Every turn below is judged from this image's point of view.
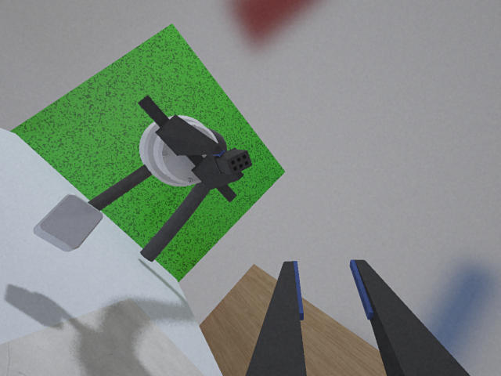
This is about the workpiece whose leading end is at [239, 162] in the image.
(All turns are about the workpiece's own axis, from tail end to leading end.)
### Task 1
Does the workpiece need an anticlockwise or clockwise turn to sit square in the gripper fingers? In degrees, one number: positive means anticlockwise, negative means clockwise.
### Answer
19.3
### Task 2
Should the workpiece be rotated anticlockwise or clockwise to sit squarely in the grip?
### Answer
Anticlockwise
